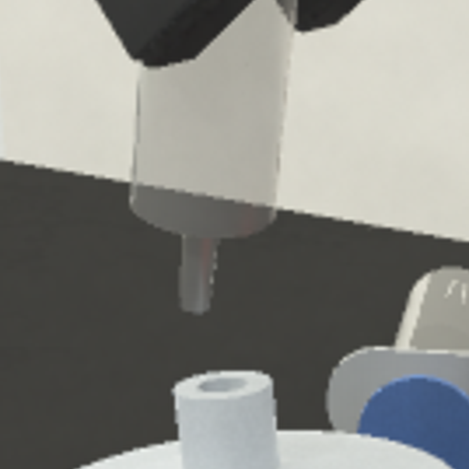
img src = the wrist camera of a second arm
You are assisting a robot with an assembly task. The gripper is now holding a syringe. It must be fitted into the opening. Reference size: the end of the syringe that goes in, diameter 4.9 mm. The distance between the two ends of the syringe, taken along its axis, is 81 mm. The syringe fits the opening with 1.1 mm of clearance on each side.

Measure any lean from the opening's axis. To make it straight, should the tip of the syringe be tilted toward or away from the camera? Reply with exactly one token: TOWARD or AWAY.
TOWARD
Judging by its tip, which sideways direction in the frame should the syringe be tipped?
Right
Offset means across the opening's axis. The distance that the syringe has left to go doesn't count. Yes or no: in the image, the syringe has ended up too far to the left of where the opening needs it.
Yes
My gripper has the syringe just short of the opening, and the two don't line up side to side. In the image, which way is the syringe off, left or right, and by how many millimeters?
Left, 3 mm
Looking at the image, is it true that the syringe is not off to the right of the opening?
Yes
